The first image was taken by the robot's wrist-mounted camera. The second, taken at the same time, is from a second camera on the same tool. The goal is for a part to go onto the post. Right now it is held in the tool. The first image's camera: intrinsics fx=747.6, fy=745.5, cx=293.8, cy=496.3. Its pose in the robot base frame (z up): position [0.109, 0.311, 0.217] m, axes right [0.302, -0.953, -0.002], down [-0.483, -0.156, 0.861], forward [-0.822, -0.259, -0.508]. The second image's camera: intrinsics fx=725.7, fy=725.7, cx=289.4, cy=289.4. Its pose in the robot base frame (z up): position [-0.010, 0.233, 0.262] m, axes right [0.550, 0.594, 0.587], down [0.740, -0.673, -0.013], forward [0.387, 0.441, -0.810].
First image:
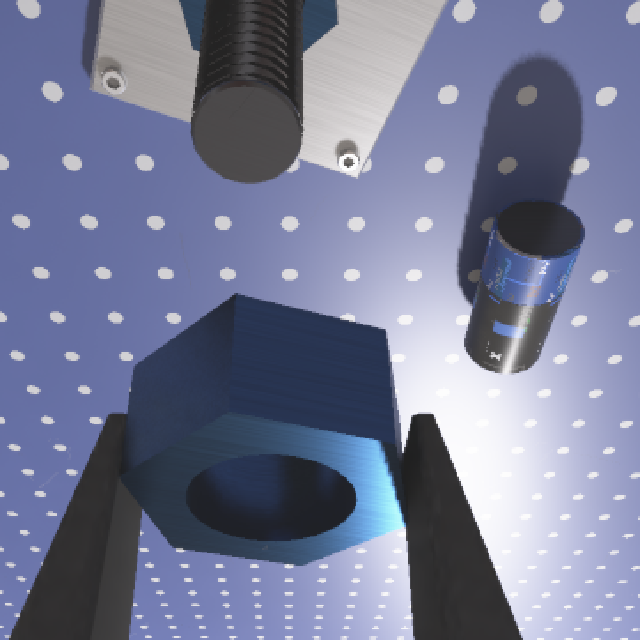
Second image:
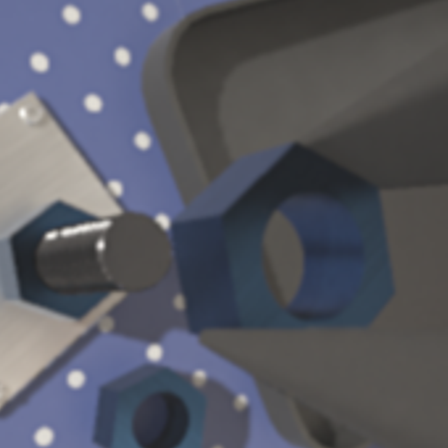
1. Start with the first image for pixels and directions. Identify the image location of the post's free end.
[247, 137]
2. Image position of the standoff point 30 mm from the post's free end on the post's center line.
[240, 259]
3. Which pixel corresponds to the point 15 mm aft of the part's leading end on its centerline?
[271, 488]
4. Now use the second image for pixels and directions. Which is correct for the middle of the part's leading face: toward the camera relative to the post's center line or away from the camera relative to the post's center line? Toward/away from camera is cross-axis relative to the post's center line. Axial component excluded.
toward
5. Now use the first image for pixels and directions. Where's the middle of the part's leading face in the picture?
[273, 392]
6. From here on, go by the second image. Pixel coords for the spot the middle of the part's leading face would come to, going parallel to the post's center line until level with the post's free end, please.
[128, 271]
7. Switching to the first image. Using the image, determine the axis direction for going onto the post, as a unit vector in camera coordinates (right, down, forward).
[0.00, -0.86, 0.51]
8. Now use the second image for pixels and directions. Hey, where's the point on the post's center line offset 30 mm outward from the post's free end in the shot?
[197, 243]
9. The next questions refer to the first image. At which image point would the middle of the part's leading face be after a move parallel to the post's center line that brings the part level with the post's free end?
[278, 135]
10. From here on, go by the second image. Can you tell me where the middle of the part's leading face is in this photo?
[256, 261]
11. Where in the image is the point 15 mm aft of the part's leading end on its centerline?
[308, 257]
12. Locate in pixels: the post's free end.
[137, 251]
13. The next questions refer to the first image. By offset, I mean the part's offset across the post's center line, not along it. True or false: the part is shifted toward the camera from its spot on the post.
True
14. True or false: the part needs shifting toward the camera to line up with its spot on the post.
False
